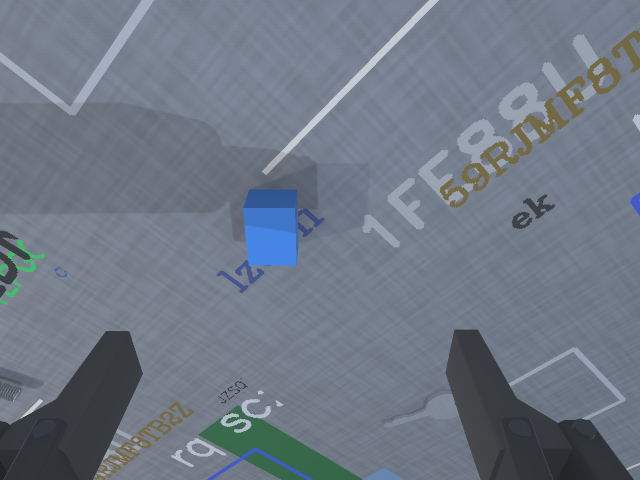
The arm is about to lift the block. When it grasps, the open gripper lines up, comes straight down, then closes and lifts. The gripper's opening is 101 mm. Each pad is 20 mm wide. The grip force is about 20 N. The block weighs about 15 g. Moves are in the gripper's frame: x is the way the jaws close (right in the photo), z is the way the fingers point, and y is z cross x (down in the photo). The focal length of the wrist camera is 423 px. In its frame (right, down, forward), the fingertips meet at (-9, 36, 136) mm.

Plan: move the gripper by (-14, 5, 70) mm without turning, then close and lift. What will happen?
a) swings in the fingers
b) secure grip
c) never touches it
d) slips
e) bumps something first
c

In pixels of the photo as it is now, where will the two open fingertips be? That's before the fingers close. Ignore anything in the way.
(165, 250) and (380, 249)
